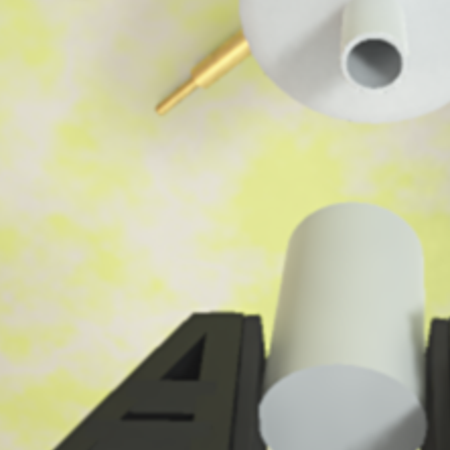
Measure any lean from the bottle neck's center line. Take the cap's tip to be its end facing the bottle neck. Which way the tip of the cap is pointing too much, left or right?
It points too much to the right.

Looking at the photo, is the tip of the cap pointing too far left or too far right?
It's pointing too far right.

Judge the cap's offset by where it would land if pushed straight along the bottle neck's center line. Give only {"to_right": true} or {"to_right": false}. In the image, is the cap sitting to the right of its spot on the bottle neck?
{"to_right": false}

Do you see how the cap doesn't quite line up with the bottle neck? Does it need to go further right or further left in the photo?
It needs to go further right.

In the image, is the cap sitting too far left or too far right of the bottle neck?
Left

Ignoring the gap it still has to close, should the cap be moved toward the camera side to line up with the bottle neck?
Yes
